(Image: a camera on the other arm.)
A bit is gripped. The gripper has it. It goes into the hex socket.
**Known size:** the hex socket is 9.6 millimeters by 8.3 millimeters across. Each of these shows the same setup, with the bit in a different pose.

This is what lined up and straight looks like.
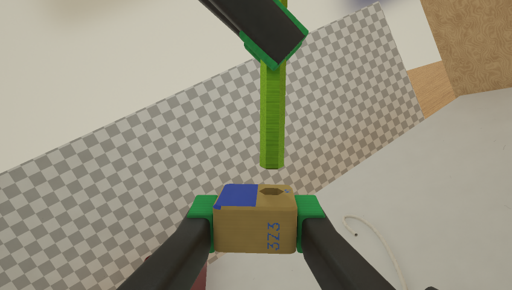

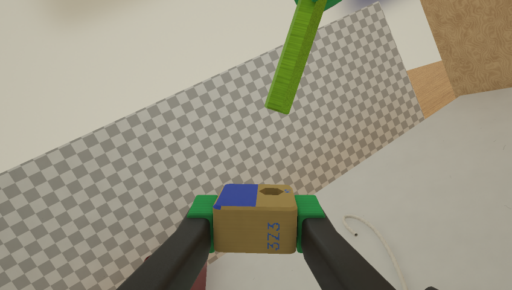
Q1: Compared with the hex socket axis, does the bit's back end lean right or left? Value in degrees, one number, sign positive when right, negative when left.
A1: 18
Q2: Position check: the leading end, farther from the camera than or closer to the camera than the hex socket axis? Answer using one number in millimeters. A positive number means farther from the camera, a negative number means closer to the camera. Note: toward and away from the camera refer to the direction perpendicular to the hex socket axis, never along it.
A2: -8
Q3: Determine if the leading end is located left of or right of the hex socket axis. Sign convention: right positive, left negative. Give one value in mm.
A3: 1
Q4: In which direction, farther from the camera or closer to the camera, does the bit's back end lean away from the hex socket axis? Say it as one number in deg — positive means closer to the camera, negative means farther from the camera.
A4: -3

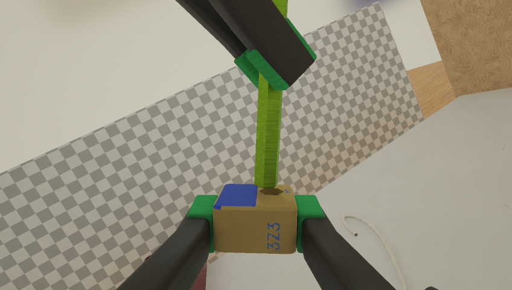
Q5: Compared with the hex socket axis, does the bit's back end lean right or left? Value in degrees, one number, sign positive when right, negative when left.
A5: 2
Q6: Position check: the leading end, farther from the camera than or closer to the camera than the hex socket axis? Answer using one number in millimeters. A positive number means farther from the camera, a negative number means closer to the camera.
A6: -2
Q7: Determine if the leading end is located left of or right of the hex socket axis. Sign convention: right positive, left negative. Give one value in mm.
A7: -2
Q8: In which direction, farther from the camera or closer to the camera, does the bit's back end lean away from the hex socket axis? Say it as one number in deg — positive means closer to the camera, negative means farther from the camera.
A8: 0

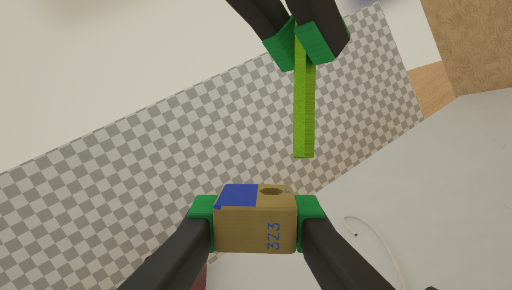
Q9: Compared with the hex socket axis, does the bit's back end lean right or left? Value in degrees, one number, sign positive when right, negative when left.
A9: -1
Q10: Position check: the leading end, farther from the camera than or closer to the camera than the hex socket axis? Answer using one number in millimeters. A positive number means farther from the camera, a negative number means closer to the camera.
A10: 6
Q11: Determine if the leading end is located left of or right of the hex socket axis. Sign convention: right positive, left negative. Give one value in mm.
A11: 12
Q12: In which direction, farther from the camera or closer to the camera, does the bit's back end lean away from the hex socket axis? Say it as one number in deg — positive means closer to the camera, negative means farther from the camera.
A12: -5

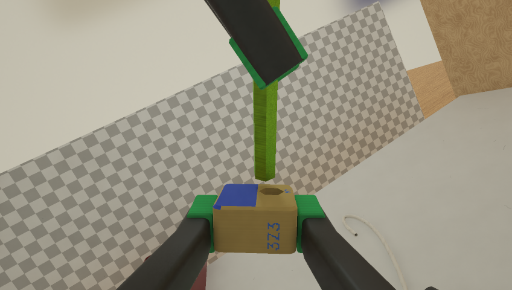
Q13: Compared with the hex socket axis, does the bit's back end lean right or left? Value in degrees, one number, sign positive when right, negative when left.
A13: 0
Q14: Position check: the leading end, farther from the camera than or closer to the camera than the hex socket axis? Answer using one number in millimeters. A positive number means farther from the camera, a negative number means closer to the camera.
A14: 6
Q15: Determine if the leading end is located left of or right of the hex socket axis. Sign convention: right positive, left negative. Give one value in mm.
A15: -3
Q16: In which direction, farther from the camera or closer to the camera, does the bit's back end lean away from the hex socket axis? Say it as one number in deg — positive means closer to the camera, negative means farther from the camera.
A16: 21
